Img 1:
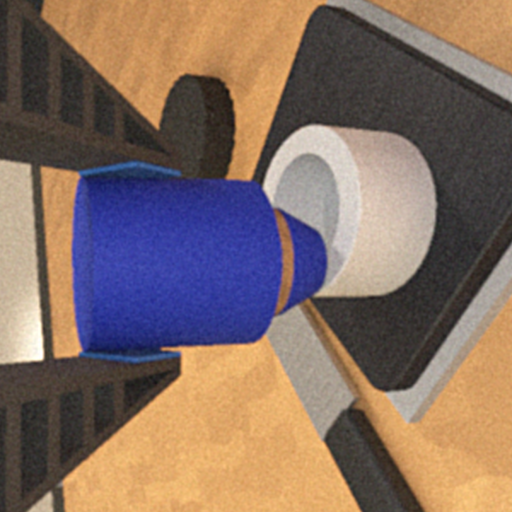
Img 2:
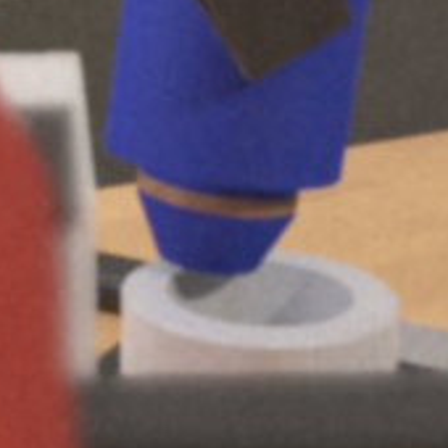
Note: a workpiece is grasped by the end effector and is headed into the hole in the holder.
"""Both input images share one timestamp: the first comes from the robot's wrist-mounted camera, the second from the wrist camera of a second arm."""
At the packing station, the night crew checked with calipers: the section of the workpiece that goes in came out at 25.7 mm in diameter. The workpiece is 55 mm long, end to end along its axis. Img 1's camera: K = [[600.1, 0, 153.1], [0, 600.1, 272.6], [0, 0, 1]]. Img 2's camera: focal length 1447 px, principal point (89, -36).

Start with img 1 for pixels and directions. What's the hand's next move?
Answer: Tilt the workpiece's rear end 7° towards the camera, pivoting on its tip. Move the workpiece 12.0 mm up in the image and 5.6 mm away from the camera. Then guide it straight in.
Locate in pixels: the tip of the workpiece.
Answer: (309, 261)
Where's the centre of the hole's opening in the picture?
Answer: (302, 211)
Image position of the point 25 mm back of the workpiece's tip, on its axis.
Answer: (211, 262)
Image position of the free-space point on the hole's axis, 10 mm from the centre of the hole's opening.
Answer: (267, 210)
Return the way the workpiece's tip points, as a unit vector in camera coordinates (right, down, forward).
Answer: [0.97, -0.02, 0.24]
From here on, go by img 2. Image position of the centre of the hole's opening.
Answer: (259, 291)
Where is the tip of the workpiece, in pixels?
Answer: (207, 259)
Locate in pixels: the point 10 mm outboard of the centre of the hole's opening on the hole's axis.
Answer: (261, 228)
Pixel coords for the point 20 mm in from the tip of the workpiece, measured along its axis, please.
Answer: (224, 137)
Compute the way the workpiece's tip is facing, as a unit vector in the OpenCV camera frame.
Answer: [-0.13, 0.99, 0.09]
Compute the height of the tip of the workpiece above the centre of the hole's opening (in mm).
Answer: 1.1
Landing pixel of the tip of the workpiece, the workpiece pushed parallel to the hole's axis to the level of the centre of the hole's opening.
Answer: (207, 266)
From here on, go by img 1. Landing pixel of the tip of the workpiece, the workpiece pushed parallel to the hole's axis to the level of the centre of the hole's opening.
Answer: (313, 261)
